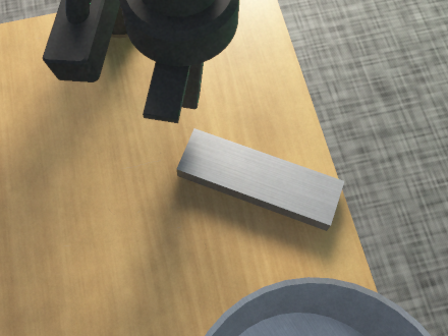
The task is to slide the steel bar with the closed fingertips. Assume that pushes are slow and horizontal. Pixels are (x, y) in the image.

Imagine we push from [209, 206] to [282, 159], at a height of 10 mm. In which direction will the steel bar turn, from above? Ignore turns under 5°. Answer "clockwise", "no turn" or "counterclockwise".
clockwise
